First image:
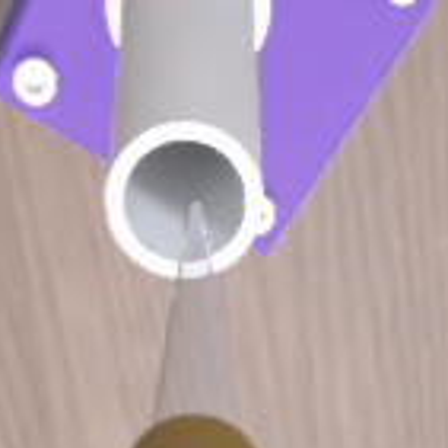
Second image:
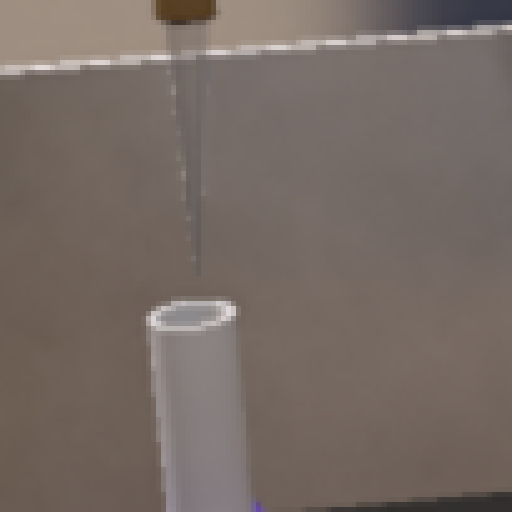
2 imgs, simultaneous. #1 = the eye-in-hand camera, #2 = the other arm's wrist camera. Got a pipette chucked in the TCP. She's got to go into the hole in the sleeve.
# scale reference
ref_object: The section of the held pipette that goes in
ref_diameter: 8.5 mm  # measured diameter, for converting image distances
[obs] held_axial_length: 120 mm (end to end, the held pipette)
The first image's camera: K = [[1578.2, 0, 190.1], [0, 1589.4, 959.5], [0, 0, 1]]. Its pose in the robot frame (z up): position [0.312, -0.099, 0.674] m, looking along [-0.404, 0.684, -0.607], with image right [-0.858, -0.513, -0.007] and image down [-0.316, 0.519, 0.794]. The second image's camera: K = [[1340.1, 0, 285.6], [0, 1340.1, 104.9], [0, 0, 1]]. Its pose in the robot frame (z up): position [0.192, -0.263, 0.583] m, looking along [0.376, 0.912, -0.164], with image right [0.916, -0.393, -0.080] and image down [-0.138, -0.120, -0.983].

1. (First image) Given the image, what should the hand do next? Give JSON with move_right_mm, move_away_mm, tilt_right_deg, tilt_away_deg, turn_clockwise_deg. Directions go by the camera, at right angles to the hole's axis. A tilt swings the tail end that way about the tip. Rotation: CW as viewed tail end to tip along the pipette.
{"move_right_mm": -1.2, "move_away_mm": 3.8, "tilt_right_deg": 0, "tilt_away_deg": 3, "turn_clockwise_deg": 0}
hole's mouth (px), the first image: [184, 202]
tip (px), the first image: [195, 209]
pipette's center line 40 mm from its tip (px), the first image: [193, 411]
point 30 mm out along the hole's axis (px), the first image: [181, 356]
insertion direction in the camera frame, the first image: [0.01, -0.79, 0.61]
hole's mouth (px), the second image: [191, 314]
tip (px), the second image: [198, 275]
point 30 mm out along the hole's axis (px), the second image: [177, 165]
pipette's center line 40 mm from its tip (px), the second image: [188, 70]
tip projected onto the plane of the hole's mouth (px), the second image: [202, 319]
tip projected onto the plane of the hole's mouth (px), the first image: [195, 168]
